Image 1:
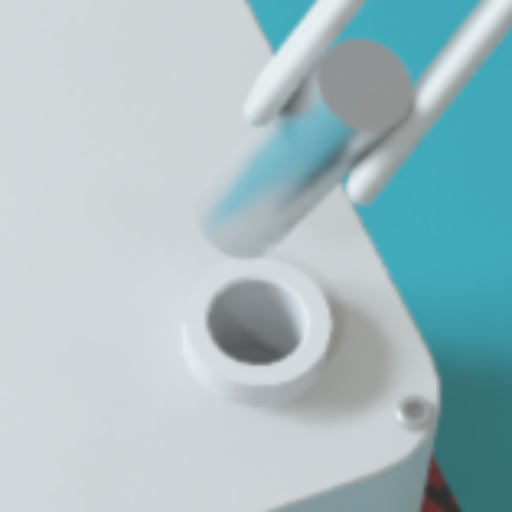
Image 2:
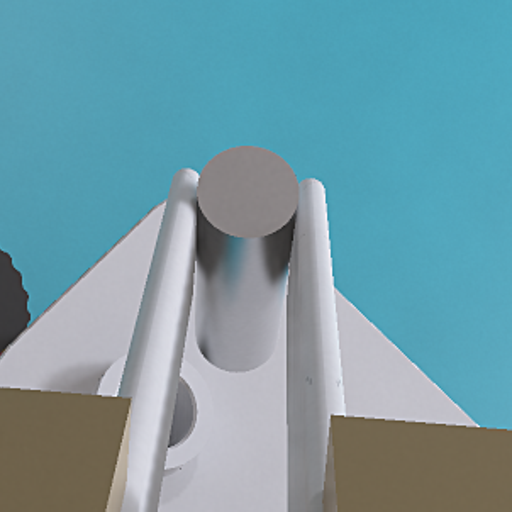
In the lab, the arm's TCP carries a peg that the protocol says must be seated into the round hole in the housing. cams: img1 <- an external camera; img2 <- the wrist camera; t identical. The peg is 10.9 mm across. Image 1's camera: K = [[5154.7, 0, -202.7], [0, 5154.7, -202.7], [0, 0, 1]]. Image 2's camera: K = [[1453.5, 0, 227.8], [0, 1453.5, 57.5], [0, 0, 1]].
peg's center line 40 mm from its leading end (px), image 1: [362, 87]
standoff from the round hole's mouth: 26 mm
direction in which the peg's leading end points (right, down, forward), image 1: [-0.26, 0.42, 0.87]
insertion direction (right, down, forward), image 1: [0.01, 0.57, 0.82]
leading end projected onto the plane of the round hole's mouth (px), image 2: [175, 393]
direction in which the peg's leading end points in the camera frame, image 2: [-0.02, 0.53, 0.85]
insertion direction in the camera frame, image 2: [-0.33, 0.49, 0.81]

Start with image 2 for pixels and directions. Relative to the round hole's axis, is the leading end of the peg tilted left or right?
right

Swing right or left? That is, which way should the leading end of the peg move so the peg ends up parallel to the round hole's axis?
left
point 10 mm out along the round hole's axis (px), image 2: [177, 386]
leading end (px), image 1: [240, 214]
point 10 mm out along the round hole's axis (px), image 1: [262, 279]
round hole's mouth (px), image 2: [155, 407]
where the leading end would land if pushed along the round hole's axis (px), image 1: [226, 326]

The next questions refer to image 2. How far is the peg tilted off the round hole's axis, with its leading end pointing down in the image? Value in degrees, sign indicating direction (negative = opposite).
+1
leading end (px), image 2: [236, 332]

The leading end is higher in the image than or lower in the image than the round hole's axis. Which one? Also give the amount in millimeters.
higher, 2 mm

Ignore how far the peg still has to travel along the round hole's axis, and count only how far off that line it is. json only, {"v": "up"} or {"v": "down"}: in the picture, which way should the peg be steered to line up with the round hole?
{"v": "down"}
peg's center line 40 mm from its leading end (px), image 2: [247, 194]
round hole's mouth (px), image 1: [257, 320]

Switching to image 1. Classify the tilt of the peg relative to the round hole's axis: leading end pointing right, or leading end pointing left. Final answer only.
left

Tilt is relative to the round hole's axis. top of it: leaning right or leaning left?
right

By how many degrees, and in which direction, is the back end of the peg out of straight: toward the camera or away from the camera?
7°, toward the camera

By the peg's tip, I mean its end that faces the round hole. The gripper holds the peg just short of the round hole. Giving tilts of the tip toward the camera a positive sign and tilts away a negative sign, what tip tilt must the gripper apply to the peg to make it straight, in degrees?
+7°
